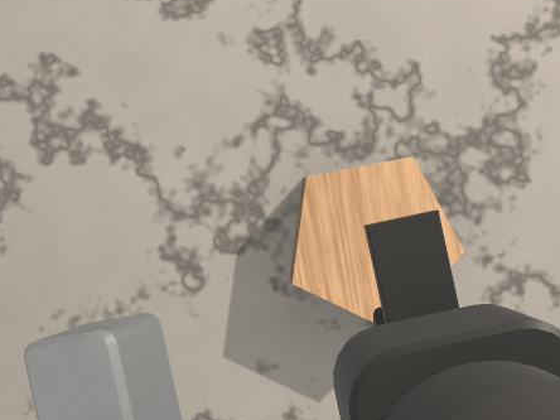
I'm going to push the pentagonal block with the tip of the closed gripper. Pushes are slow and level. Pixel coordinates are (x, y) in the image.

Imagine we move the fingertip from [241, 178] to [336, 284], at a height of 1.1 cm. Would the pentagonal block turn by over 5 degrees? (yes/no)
yes
